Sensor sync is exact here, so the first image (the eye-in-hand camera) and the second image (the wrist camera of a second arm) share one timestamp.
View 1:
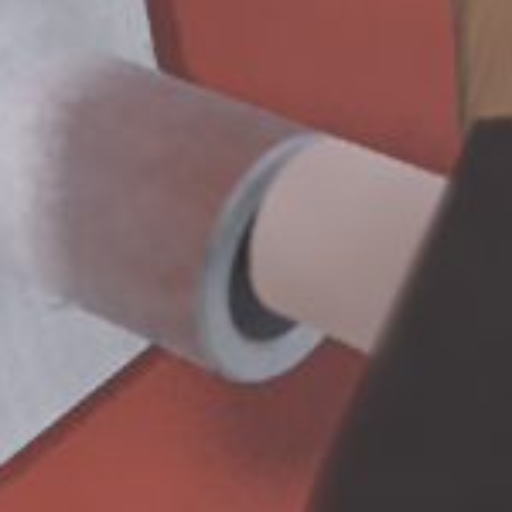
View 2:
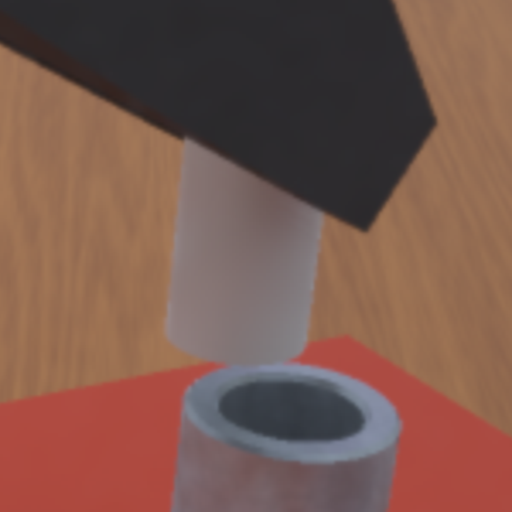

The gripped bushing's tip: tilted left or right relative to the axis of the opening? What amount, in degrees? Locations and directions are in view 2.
0°
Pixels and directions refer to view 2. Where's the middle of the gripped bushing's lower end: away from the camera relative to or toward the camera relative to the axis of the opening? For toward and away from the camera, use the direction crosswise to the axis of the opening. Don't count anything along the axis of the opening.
Away
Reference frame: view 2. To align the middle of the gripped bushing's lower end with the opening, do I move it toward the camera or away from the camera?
Toward
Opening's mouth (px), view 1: (291, 262)
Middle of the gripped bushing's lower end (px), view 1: (310, 226)
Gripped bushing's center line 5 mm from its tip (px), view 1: (383, 256)
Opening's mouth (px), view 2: (292, 406)
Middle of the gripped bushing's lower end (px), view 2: (235, 336)
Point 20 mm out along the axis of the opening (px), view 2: (327, 136)
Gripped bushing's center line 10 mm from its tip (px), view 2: (250, 204)
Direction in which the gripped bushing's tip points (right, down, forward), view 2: [-0.06, 0.90, 0.44]
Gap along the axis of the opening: 3.6 mm
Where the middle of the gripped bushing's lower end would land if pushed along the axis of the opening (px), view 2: (230, 381)
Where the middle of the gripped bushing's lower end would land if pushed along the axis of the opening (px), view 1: (261, 206)
